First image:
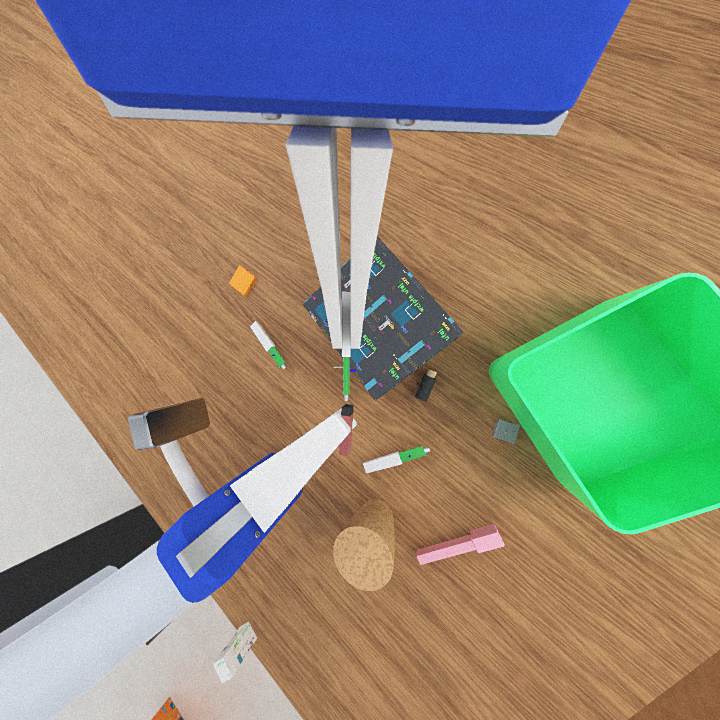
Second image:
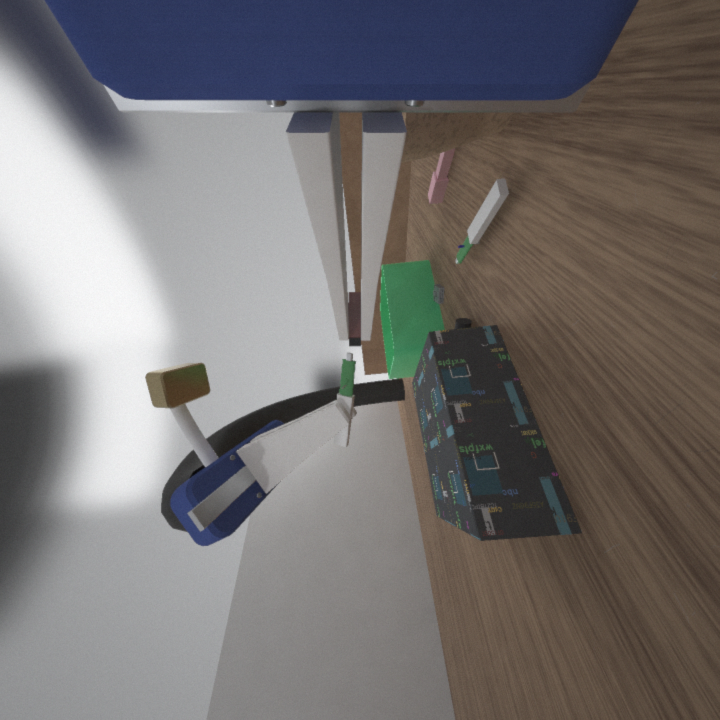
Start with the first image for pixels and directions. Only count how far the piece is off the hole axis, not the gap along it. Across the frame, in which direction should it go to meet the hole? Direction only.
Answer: right
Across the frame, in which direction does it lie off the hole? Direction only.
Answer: left
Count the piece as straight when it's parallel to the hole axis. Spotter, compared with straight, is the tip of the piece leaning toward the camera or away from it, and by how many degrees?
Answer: Away from the camera, 5°
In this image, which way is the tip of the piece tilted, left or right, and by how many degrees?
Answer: Right, 3 degrees
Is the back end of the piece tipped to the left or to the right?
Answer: left
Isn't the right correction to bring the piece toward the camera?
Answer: No
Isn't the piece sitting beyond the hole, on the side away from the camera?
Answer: No
